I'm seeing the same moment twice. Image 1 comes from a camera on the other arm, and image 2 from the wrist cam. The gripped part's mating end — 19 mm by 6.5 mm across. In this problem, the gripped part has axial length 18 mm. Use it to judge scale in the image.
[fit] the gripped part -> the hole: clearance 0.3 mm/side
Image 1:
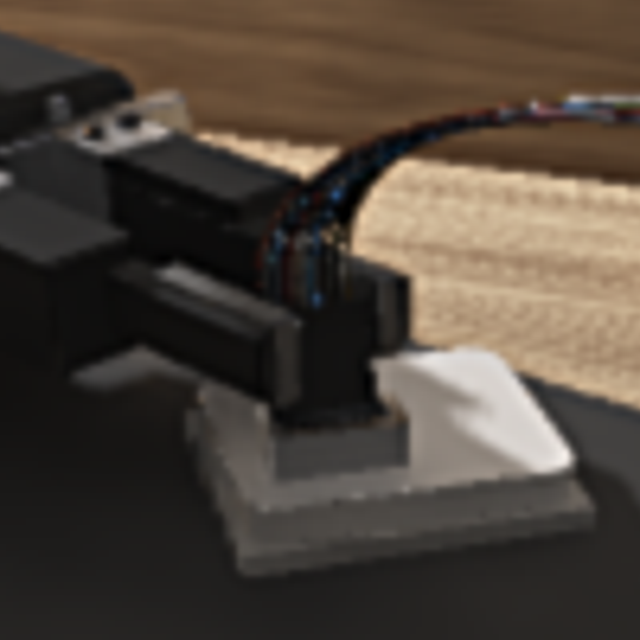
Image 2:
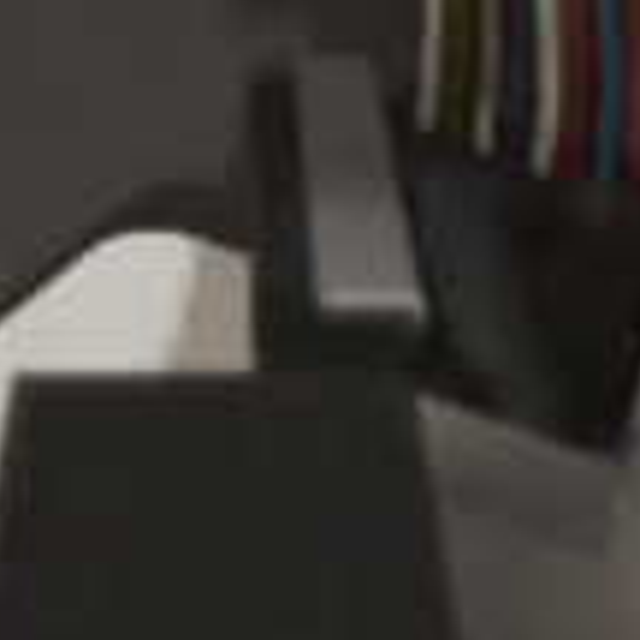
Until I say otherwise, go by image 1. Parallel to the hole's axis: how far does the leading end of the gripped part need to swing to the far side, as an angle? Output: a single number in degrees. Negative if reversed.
4
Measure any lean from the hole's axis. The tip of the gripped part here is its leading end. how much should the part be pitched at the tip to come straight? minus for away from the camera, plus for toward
-4°
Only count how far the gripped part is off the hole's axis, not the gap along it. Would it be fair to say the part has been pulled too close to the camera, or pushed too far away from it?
pushed
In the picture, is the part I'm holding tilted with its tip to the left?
No
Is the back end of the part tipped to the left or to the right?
left
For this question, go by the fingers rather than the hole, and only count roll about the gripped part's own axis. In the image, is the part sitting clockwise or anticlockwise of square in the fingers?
clockwise
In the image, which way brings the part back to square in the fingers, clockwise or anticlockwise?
anticlockwise
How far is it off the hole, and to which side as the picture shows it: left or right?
1.9 mm to the left
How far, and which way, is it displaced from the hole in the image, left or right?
1.9 mm left
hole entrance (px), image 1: (333, 415)
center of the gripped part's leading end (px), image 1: (322, 404)
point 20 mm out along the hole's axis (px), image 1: (329, 303)
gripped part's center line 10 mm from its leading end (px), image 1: (313, 348)
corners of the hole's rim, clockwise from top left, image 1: (272, 412), (384, 399), (395, 417), (281, 431)
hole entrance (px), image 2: (485, 361)
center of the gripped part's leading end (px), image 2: (495, 368)
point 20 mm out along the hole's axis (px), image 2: (507, 111)
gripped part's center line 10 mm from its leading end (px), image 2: (515, 256)
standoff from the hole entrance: 0.0013 m
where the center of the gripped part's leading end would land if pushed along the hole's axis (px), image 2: (494, 383)
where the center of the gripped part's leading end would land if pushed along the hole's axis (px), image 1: (322, 411)
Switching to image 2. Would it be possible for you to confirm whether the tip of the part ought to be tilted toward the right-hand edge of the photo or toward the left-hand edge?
It ought to be tilted toward the right-hand edge.
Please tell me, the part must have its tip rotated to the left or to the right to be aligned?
To the right.
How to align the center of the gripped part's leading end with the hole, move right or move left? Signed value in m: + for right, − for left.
-0.0008
